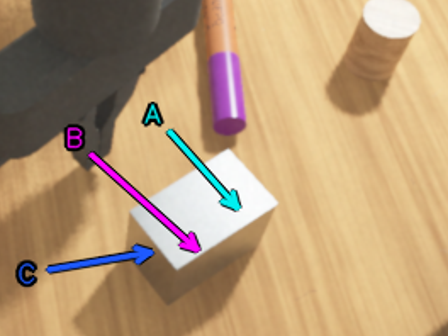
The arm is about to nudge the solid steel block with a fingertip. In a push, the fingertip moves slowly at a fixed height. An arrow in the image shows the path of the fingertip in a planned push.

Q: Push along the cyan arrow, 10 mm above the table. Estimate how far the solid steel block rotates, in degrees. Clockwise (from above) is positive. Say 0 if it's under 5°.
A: 32
